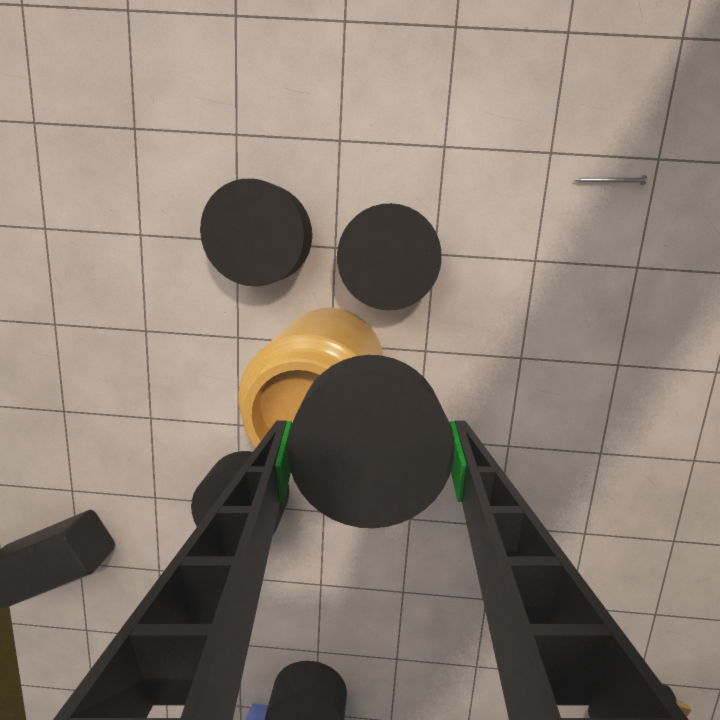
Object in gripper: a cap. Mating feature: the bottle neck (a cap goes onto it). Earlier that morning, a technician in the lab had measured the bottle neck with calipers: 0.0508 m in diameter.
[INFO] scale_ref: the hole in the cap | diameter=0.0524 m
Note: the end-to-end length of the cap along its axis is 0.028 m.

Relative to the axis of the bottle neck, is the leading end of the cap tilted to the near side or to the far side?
Far side

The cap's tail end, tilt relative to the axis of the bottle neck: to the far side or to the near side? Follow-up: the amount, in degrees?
Near side, 4 deg

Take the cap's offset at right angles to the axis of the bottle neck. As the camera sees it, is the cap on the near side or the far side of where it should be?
the near side

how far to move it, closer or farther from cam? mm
farther, 13 mm

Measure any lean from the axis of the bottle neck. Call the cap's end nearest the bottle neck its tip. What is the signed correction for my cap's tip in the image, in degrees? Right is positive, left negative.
2°
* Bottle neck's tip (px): (300, 417)
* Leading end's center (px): (370, 424)
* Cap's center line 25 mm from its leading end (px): (370, 448)
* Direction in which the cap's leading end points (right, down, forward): [0.00, -0.20, 0.98]
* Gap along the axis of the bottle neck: 16 mm
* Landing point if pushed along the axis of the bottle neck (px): (372, 410)
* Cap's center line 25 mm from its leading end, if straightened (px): (367, 452)
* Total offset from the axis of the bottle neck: 31 mm
